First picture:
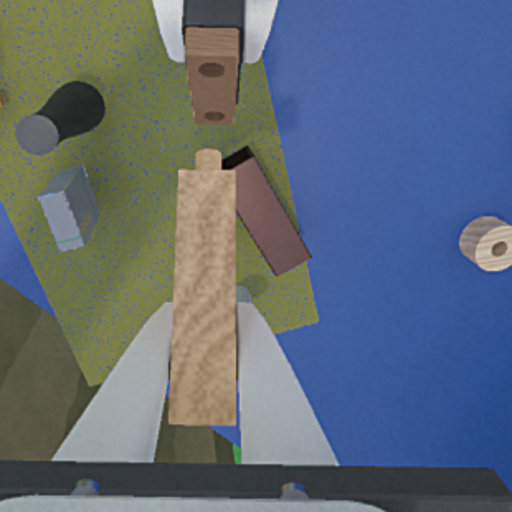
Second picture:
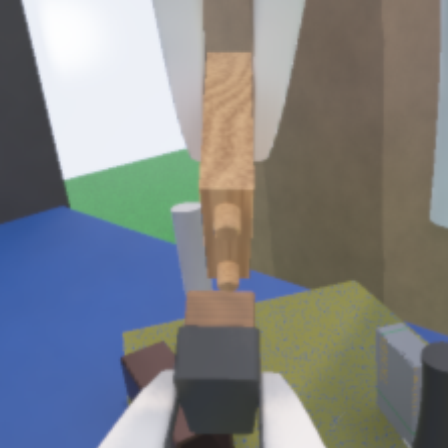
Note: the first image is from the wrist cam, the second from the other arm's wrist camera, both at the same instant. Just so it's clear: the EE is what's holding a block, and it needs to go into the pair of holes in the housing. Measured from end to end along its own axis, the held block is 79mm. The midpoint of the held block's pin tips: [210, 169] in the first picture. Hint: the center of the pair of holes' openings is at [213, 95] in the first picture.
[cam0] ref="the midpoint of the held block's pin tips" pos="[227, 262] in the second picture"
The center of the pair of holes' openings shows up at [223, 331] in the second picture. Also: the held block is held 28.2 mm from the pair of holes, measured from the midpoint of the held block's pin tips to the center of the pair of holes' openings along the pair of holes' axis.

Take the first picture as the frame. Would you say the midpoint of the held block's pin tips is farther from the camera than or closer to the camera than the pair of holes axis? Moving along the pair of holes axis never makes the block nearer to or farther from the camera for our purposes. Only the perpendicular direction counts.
Farther
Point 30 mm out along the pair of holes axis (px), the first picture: [210, 168]
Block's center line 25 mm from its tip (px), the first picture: [209, 234]
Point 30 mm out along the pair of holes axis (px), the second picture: [226, 249]
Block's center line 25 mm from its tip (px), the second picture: [228, 206]
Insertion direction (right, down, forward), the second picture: [-0.02, 0.82, -0.57]
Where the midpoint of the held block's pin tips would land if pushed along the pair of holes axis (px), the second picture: [224, 339]
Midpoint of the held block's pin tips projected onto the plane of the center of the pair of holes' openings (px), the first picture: [212, 103]
